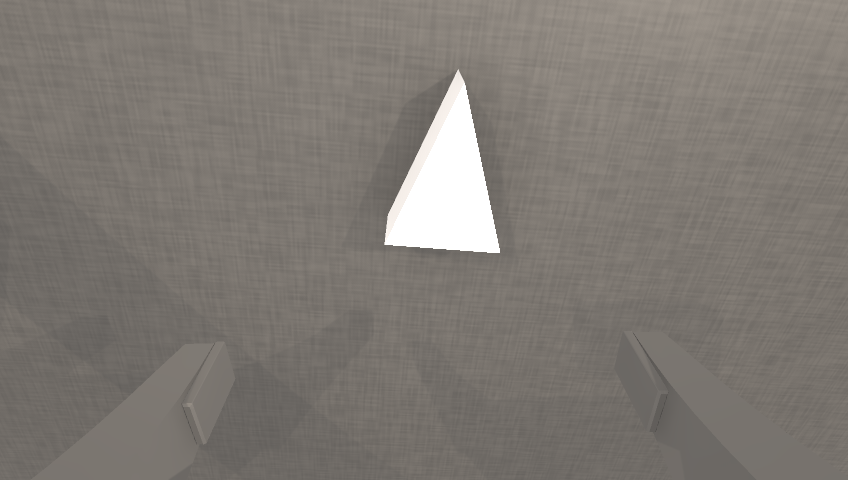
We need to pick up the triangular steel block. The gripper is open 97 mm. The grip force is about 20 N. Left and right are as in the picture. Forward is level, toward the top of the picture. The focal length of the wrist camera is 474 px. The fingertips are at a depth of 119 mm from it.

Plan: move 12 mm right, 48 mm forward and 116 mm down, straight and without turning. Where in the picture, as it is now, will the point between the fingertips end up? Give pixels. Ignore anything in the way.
[449, 74]

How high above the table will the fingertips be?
-14 mm

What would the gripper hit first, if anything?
The table

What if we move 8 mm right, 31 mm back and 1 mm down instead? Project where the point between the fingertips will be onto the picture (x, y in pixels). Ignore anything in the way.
[452, 433]

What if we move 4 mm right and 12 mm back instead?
[440, 388]

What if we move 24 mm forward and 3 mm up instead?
[424, 279]

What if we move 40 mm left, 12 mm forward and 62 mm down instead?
[306, 207]

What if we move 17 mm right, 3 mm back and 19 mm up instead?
[502, 422]

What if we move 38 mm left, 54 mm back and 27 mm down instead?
[317, 419]
